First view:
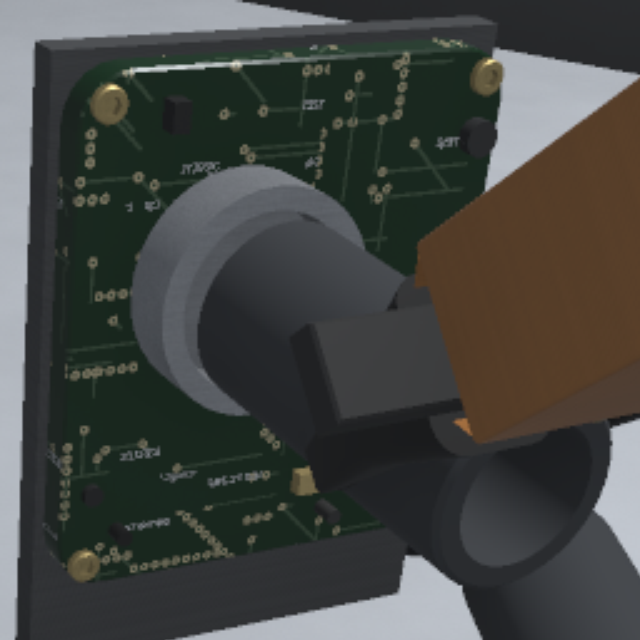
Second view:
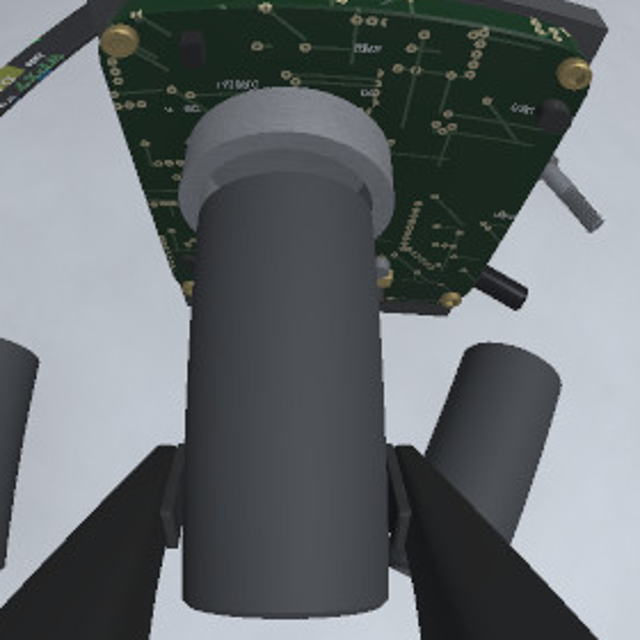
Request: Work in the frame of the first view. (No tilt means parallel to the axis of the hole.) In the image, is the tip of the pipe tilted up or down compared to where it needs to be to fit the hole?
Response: up

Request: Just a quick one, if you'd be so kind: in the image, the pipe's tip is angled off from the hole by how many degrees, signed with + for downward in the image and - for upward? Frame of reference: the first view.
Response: -2°

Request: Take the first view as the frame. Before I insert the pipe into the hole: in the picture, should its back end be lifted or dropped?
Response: Lifted

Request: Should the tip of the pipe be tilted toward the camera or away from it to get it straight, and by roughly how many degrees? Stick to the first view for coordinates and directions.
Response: Away from the camera, 4°
